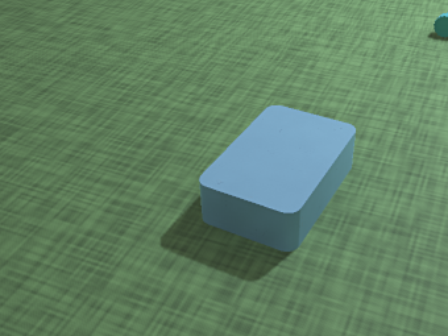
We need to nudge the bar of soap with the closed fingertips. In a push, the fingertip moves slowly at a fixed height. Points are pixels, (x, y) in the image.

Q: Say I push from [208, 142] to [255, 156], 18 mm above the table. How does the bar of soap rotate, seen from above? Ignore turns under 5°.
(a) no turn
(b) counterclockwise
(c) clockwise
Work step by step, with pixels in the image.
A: In the image, it goes mostly right.
The center of mass is at [281, 171]. Projected to the push's height, it's at [281, 164].
The push's line passes through the center of mass.
Pushing right, through the center of mass, slides it with almost no turn.
Answer: a
